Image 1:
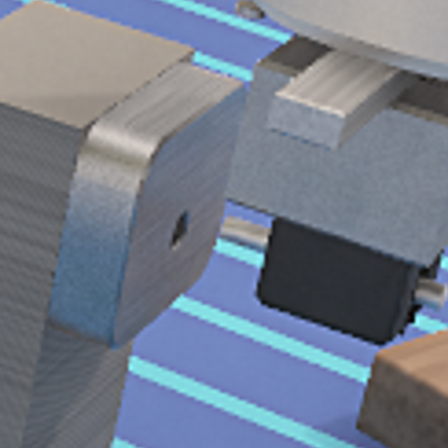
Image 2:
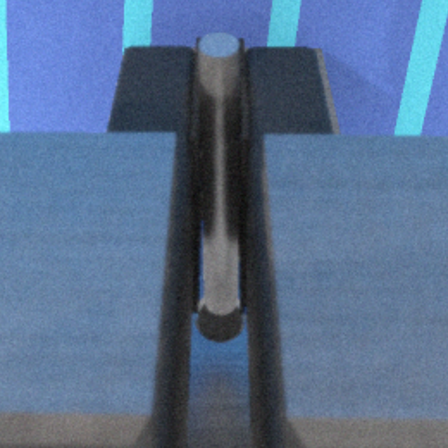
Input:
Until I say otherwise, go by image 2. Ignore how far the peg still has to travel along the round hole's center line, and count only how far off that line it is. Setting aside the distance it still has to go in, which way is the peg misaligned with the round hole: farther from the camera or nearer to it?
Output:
Nearer
